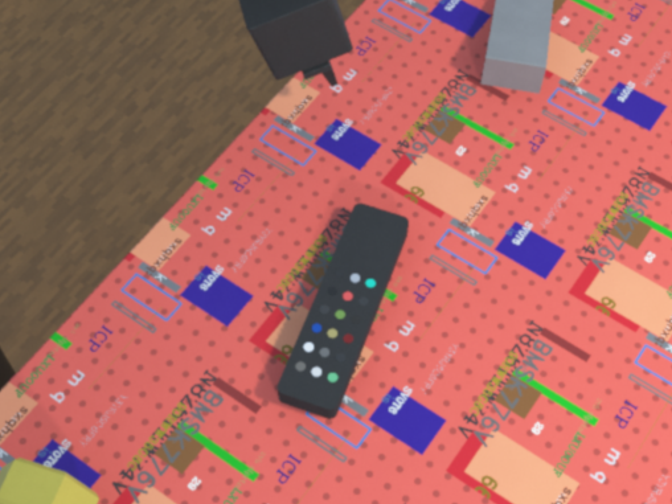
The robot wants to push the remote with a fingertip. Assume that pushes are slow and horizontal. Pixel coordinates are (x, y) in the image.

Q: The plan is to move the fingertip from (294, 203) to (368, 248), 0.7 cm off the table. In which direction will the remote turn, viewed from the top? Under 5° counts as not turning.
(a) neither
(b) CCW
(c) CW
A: c
